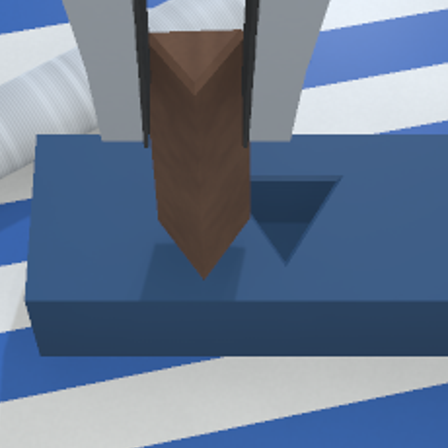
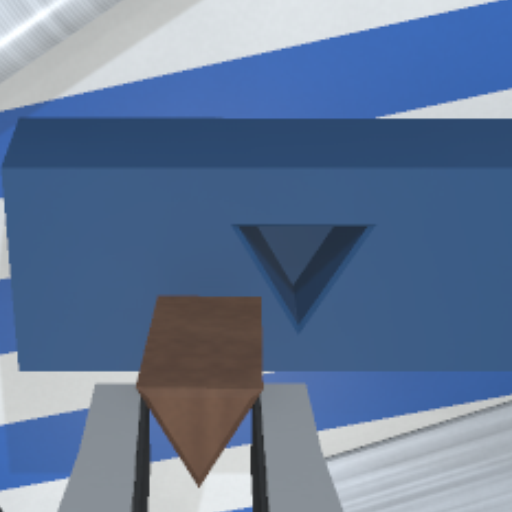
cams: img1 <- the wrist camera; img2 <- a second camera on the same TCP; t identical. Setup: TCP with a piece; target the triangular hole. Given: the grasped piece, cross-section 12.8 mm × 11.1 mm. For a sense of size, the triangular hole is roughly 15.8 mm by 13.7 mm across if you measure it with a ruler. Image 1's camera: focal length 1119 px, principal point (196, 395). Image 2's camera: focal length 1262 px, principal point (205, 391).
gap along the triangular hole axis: 1.9 mm
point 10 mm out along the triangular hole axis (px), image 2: (307, 299)
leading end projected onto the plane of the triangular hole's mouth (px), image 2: (209, 315)
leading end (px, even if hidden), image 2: (209, 322)
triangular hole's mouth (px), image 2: (301, 262)
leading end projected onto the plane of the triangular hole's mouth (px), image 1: (204, 250)
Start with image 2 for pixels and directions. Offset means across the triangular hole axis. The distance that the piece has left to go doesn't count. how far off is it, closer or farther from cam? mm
farther, 6.4 mm
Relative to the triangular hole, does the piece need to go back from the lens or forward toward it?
Forward toward the lens, 6.4 mm.
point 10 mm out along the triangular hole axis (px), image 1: (288, 162)
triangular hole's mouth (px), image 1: (283, 204)
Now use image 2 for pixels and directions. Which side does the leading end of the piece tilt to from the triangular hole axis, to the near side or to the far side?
far side
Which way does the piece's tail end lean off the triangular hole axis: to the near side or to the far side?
near side
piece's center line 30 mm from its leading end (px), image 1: (195, 67)
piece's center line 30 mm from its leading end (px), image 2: (200, 414)
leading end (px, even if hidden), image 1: (204, 242)
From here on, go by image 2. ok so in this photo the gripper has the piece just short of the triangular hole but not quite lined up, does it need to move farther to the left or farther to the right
farther to the right
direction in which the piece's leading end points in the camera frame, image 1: [0.04, 0.57, 0.82]
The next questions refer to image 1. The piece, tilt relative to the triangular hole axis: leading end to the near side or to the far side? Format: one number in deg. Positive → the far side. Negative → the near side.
-10.0
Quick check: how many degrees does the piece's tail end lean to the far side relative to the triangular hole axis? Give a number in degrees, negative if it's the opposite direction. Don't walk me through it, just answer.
10.0
